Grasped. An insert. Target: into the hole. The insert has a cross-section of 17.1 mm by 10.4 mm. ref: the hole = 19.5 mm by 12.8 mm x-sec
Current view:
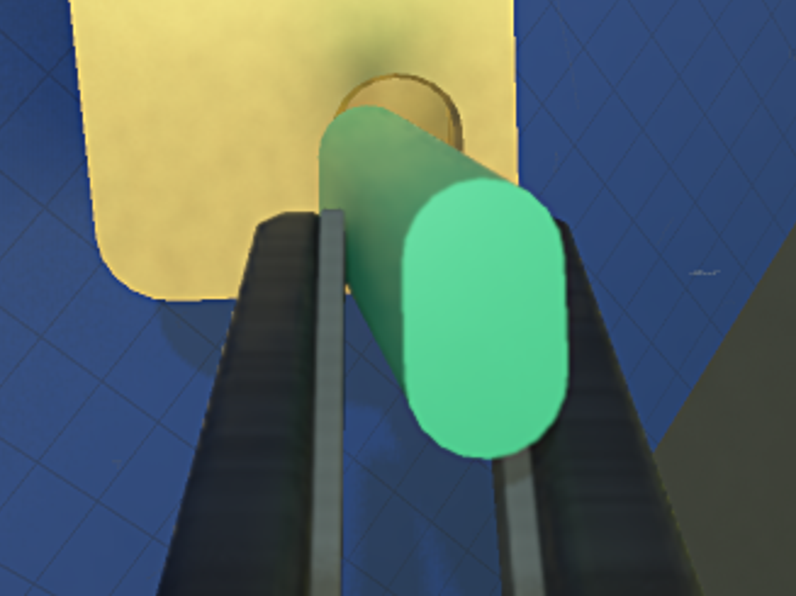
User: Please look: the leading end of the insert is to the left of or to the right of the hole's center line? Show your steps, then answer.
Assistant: Tip at (368, 187), hole at (398, 162)
Gap along the axis ≈ 10.1 mm
Pushed straight in, it lands at (367, 145)
Its miss has a component of 30.2 px left
Scale that way ≈ 8.85 px/mm
Offset = 30.2 / 8.85 = 3.4 mm
Answer: left
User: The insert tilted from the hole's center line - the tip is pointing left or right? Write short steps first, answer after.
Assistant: Tip at (368, 187)
50 mm back along its center line: (471, 302)
If it were straight, that would be at (372, 545)
The difference has a component of 108.3 px right
At about 15.06 px/mm, that's 108.3 / 15.06 = 7.2 mm
Its rear end leans asin(7.2 / 50) = 8° that way, so its tip points left
Answer: left
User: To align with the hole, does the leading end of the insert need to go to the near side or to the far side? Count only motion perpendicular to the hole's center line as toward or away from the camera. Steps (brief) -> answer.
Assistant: Tip at (368, 187), hole at (398, 162)
Gap along the axis ≈ 10.1 mm
Pushed straight in, it lands at (367, 145)
Its miss has a component of 18.0 px to the near side
Scale that way ≈ 8.15 px/mm
Offset = 18.0 / 8.15 = 2.2 mm
Answer: far side
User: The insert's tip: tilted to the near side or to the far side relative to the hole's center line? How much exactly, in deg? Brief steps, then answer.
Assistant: Tip at (368, 187)
50 mm back along its center line: (471, 302)
If it were straight, that would be at (372, 545)
The difference has a component of 208.7 px to the near side
At about 13.12 px/mm, that's 208.7 / 13.12 = 15.9 mm
Its rear end leans asin(15.9 / 50) = 19° that way, so its tip points to the far side
Answer: 19° to the far side
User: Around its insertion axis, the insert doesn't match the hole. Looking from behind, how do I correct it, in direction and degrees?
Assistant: Counter-clockwise by 3°
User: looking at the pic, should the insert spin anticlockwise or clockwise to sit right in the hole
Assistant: anticlockwise
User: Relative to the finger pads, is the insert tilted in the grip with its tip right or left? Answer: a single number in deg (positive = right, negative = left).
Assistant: -7
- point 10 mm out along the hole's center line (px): (401, 205)
